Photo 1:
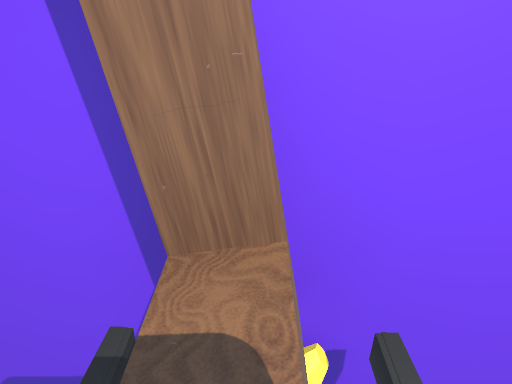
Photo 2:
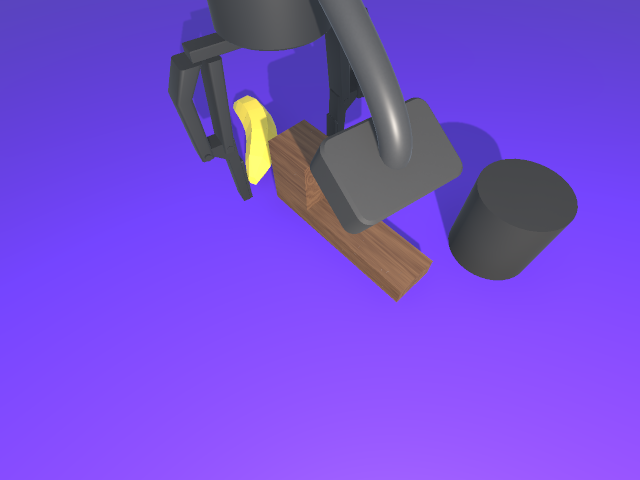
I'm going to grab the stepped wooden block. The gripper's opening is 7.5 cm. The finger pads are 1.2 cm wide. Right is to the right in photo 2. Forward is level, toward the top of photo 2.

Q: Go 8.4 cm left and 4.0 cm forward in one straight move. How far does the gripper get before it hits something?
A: About 5.3 cm
